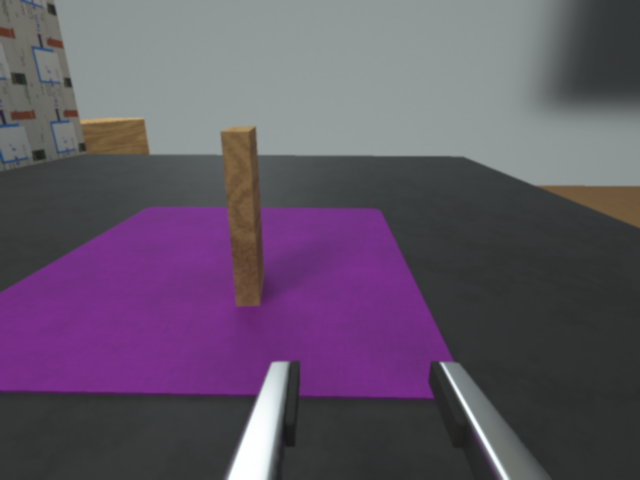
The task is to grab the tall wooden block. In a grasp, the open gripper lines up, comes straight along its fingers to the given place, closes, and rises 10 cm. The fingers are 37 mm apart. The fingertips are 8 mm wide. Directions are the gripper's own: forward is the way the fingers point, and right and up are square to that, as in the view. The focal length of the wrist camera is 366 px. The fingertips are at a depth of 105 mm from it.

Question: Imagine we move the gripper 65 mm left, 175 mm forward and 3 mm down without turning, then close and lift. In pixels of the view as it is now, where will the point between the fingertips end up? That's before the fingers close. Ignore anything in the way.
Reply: (250, 210)

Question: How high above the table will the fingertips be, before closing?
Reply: 54 mm

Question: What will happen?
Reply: It's held firmly, and lifts cleanly.
